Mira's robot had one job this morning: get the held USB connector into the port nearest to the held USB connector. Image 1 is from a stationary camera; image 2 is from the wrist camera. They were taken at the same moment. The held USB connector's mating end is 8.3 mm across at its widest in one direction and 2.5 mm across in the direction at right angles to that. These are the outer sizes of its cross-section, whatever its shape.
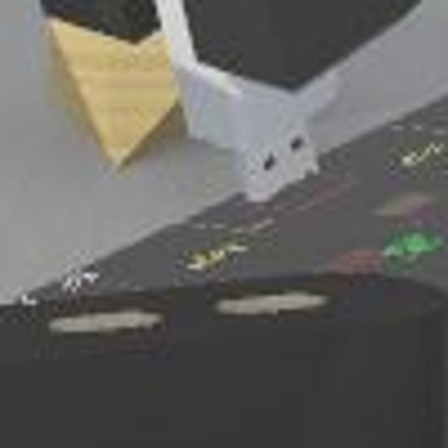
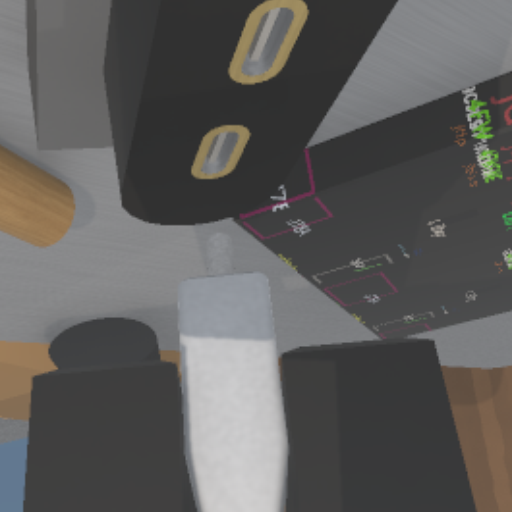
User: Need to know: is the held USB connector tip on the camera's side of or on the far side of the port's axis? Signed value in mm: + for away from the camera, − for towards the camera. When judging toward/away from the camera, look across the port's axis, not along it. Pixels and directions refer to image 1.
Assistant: -1.5

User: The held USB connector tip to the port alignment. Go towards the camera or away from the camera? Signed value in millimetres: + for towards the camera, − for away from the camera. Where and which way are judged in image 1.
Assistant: -1.5
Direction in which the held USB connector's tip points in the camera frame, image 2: [-0.03, -0.87, 0.49]

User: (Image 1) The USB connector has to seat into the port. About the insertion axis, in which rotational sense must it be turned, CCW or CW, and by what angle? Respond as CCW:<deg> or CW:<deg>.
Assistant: CW:14

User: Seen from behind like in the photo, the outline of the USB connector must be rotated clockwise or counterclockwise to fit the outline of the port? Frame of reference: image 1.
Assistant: clockwise
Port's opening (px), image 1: (271, 303)
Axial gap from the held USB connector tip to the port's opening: 11.7 mm
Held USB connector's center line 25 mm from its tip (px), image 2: (238, 479)
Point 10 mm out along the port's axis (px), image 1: (271, 196)
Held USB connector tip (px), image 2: (220, 260)
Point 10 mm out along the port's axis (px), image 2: (233, 243)
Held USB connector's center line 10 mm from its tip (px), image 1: (257, 87)

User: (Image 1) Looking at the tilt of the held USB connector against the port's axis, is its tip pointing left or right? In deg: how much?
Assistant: Right, 12°
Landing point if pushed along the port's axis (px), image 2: (203, 154)

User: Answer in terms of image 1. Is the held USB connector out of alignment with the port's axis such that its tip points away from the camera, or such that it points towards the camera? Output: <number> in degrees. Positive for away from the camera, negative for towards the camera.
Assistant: +18

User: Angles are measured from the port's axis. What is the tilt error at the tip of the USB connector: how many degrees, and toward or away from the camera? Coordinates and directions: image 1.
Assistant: 18° away from the camera
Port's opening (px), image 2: (219, 153)
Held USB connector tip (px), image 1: (281, 181)
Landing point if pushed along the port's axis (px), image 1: (280, 307)
